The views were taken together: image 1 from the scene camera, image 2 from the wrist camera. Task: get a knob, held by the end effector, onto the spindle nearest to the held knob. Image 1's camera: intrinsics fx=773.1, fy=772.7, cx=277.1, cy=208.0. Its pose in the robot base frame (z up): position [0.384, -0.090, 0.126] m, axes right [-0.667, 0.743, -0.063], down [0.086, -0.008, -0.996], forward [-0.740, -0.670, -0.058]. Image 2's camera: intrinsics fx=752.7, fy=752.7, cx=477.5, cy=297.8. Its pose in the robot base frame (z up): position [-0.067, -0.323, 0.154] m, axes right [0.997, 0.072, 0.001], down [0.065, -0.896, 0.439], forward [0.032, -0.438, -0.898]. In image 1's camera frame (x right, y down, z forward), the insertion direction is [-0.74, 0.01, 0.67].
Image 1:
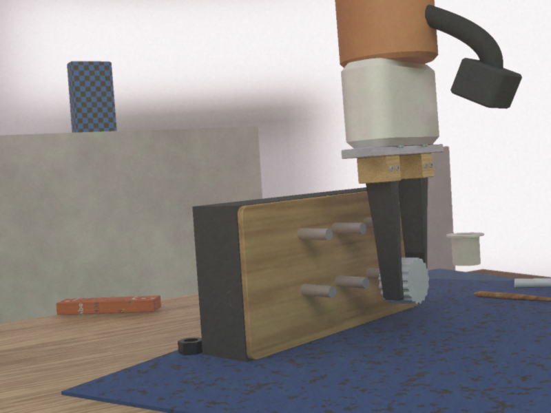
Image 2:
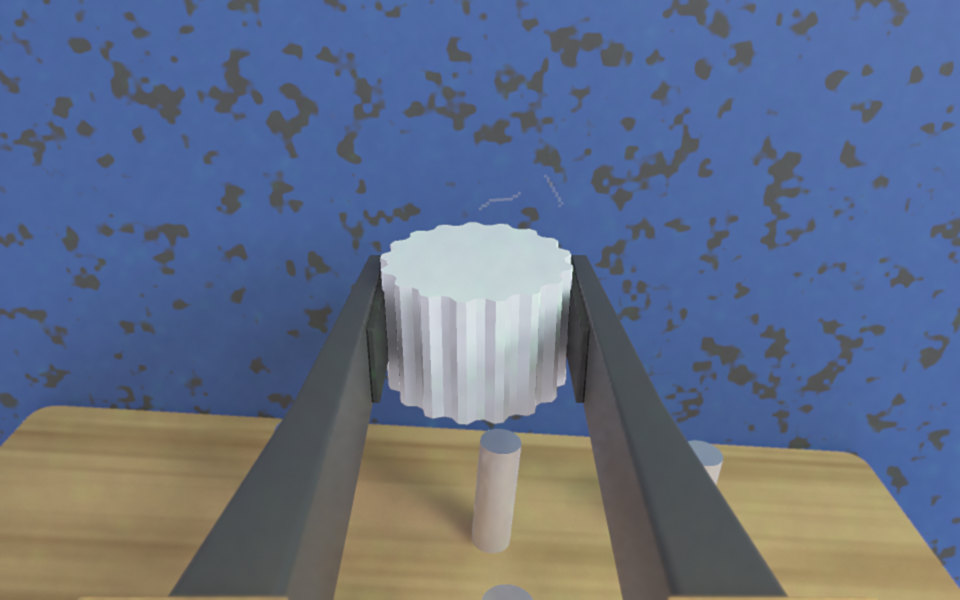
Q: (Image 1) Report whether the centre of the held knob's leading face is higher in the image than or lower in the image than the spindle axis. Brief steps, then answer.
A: Leading end at [390, 280], spindle at [366, 282]
Gap along the axis ≈ 16.4 mm
Pushed straight on, it lands at [370, 278]
Its miss has a component of 4.2 px toward the top of the picture
Scale that way ≈ 1.42 px/mm
Offset = 4.2 / 1.42 = 3.0 mm
So: higher

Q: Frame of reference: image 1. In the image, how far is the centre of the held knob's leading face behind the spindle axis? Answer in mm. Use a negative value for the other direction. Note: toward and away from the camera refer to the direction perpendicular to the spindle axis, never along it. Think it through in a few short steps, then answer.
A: Image 1: leading end at [390, 280], spindle at [366, 282]
Image 2: leading end at [476, 370], spindle at [500, 441]
Let g be the gap along the axis, d the offset away from image 1's camera, and s the offset downward in image 1
s ≈ -3.0 mm
In image 1 it looks 16.5 mm out along the axis: 0.82 g + 0.58 d = 16.5
In image 2 it looks -5.6 mm across the axis (right is positive): -0.99 d + 0.1 s = -5.6
Solving: g = 16.3 mm, d = 5.4 mm
So: +5.4

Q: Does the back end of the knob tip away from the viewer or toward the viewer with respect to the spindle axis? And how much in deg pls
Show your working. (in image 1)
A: Leading end at [390, 280]
20 mm back along its center line: [415, 280]
If it were straight, that would be at [414, 281]
The difference has a component of 1.1 px away from the viewer
At about 0.79 px/mm, that's 1.1 / 0.79 = 1.4 mm
Its back end leans asin(1.4 / 20) = 4° that way, so its leading end points toward the viewer
So: away, 4 degrees
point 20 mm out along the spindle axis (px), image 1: [389, 284]
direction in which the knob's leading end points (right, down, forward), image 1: [-0.79, 0.04, 0.62]
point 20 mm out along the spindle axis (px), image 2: [510, 350]
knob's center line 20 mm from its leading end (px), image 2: [476, 268]
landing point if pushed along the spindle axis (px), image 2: [470, 445]

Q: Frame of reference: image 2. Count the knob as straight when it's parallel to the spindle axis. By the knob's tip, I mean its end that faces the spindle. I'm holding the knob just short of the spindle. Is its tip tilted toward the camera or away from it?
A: Away from the camera.

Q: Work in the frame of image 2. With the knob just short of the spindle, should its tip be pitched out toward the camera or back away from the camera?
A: Out toward the camera

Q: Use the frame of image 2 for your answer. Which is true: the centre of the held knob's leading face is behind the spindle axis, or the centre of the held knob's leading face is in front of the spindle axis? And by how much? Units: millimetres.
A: in front, 2.3 mm

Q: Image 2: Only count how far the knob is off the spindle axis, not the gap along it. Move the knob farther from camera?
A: Yes
